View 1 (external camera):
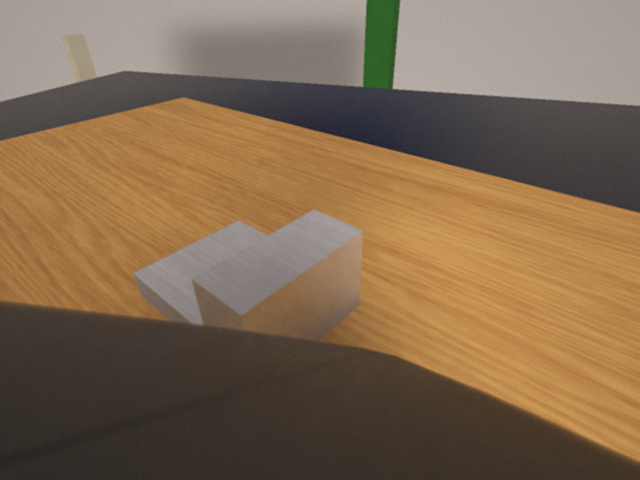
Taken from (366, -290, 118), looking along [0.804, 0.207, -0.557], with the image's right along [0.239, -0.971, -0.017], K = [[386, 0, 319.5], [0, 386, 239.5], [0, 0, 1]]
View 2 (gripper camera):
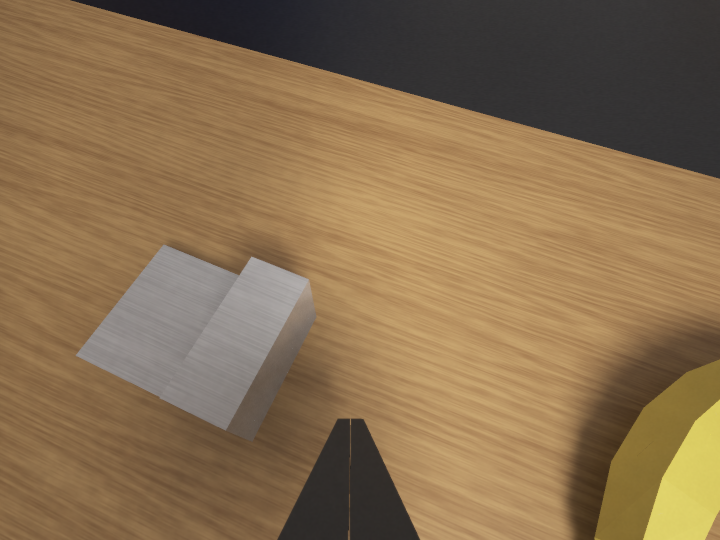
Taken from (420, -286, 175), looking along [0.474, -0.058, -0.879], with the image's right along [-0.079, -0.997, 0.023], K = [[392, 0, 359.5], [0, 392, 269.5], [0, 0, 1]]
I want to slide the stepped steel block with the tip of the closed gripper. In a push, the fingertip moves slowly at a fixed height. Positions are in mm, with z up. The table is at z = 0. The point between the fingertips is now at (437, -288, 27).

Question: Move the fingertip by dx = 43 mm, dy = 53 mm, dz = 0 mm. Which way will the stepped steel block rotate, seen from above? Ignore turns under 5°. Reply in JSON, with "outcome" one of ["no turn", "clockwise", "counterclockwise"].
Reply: {"outcome": "no turn"}

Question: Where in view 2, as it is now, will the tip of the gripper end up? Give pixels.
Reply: (210, 322)

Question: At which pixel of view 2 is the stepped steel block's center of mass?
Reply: (220, 338)

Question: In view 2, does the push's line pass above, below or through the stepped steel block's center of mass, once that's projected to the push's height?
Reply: Through it
